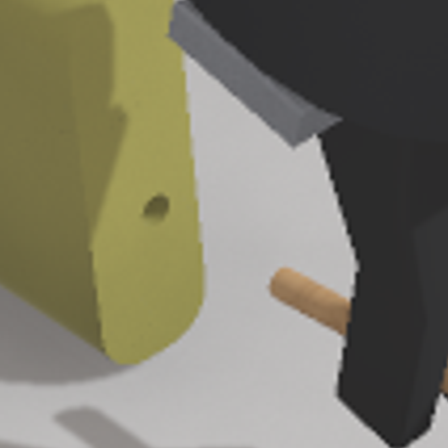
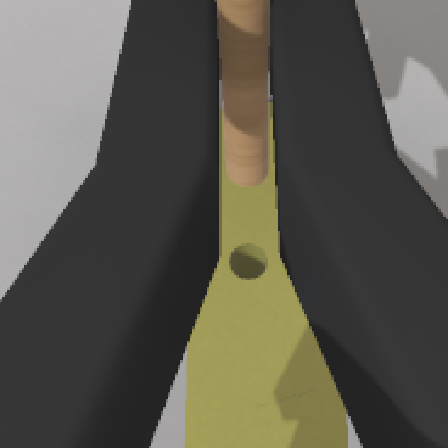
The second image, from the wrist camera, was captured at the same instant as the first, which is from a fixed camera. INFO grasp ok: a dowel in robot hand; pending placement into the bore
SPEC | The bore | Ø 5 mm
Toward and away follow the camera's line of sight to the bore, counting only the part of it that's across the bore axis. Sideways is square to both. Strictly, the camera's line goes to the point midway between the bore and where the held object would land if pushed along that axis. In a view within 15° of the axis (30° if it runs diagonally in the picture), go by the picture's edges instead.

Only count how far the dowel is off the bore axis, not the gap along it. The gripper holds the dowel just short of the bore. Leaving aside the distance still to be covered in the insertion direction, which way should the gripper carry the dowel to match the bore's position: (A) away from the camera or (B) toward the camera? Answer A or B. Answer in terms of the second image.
A
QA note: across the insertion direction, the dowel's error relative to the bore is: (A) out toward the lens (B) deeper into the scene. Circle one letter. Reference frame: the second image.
A
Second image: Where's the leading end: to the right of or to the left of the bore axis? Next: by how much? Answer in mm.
Left, 0.1 mm
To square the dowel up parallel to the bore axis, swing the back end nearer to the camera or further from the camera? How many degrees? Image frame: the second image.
Further, 2 deg
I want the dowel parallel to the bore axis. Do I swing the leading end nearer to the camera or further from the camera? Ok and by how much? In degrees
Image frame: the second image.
Nearer, 2 deg
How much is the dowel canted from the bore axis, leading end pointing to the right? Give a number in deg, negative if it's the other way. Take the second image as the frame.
1
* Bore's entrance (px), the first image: (155, 210)
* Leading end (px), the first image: (281, 282)
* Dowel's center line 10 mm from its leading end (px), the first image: (332, 310)
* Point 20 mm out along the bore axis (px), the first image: (249, 267)
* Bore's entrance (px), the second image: (248, 261)
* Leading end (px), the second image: (247, 168)
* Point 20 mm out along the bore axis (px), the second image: (248, 190)
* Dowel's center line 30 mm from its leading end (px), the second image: (243, 18)
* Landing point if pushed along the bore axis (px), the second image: (247, 266)
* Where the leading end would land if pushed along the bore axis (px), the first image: (156, 206)
